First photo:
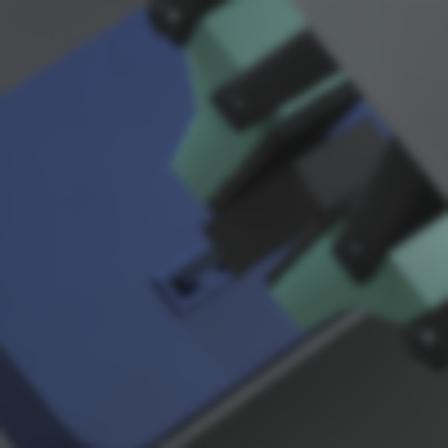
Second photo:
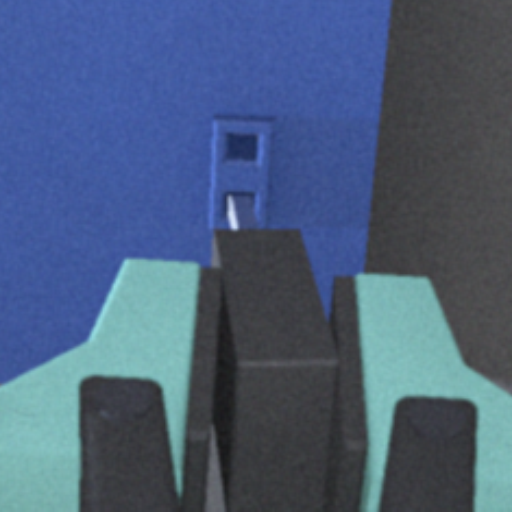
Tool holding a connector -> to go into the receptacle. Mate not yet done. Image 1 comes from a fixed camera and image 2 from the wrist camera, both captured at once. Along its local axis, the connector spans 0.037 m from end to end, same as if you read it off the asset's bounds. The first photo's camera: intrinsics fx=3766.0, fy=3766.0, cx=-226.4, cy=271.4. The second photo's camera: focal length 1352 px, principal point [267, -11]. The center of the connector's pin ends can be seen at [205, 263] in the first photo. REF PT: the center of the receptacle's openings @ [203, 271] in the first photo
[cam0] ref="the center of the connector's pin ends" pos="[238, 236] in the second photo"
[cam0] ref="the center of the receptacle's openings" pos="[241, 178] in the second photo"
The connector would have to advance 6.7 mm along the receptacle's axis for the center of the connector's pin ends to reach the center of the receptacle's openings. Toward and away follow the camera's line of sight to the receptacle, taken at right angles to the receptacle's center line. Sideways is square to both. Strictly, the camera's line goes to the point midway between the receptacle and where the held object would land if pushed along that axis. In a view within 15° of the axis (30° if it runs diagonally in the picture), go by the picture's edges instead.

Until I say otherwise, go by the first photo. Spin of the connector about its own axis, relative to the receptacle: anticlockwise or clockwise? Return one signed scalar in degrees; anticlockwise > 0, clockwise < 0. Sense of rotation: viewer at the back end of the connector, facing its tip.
-1
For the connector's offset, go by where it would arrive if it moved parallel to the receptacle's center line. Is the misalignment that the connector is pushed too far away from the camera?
No
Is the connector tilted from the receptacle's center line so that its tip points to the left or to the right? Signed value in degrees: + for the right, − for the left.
-9
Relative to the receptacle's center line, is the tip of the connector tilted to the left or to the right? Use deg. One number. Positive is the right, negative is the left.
-9
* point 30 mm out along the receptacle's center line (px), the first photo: [289, 179]
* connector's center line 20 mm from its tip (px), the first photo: [282, 211]
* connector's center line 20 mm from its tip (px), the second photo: [259, 336]
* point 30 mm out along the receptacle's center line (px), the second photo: [232, 345]
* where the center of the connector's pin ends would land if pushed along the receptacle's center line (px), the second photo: [239, 203]
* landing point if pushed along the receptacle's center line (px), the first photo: [187, 282]
